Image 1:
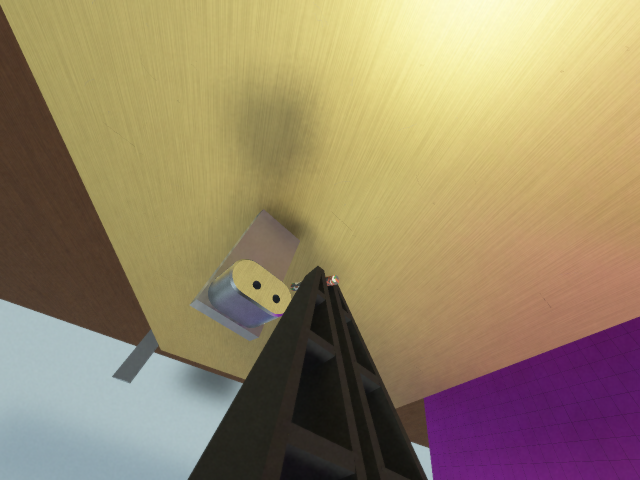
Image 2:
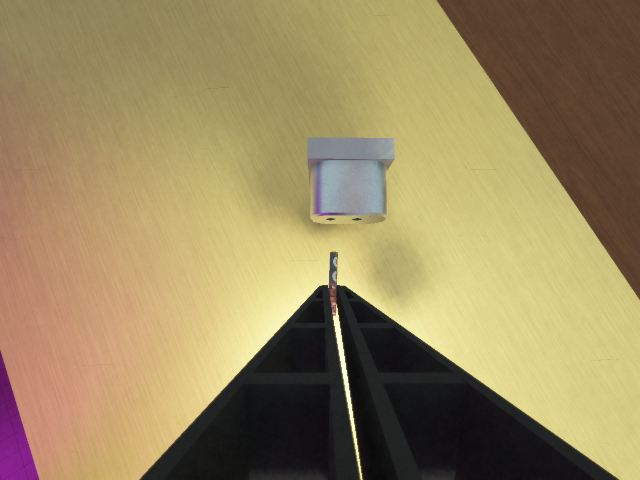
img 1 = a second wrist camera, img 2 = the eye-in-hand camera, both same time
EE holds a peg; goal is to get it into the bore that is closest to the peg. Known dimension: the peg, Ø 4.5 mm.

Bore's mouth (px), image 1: [276, 298]
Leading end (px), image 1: [293, 287]
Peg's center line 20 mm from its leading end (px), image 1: [315, 283]
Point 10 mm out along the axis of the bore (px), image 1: [285, 293]
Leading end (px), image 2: [333, 252]
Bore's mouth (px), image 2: [330, 219]
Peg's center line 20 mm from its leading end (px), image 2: [332, 287]
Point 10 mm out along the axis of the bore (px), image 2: [330, 236]
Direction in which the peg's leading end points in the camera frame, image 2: [0.06, -0.92, 0.38]
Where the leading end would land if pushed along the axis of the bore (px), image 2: [333, 219]
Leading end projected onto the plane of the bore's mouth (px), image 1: [274, 297]
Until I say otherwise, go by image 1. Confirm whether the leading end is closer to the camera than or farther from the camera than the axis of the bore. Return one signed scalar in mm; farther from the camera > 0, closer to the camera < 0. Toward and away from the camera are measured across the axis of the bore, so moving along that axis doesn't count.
-1.0
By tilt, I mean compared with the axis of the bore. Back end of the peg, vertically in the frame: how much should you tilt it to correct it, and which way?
11°, up
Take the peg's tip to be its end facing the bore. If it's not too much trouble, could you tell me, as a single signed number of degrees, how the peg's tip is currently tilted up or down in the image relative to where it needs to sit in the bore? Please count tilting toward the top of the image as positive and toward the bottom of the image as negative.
+11°
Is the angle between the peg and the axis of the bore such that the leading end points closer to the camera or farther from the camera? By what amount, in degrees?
10 deg farther
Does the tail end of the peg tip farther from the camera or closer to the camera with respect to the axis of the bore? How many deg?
10 deg closer
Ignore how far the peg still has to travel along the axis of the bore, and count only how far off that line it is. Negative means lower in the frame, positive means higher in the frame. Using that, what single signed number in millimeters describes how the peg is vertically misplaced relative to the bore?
+1.4 mm
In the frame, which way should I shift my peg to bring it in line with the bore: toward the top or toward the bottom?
bottom
